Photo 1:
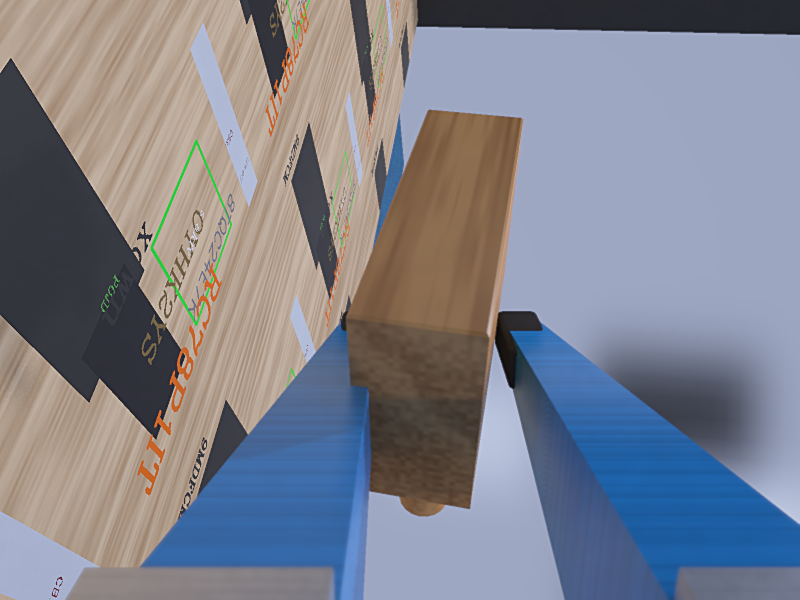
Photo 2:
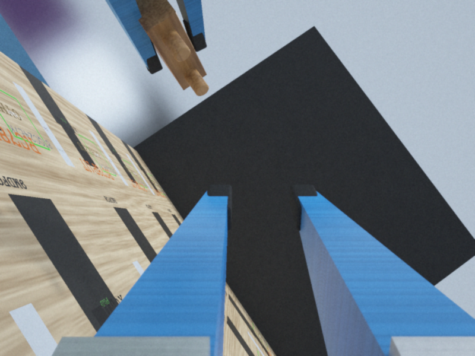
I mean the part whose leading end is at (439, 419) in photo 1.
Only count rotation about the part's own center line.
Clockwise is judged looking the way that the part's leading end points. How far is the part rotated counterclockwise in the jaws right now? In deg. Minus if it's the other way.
-12

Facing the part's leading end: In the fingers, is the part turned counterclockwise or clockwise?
Counterclockwise

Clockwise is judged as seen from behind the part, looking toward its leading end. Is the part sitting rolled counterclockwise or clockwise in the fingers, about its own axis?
Clockwise

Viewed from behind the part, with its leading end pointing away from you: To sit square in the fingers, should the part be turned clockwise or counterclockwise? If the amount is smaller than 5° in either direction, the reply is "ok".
Counterclockwise
